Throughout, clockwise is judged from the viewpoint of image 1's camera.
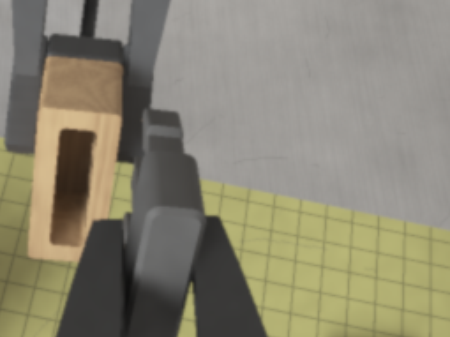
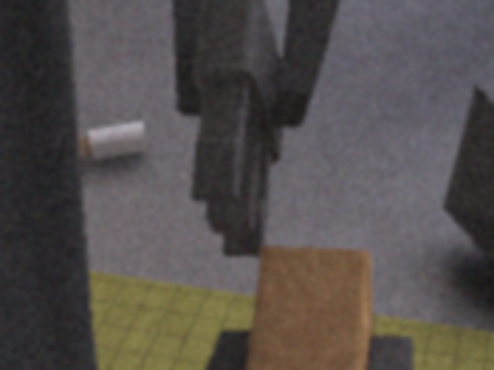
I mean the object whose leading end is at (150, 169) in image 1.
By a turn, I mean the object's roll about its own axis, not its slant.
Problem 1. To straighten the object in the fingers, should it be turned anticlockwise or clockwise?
anticlockwise
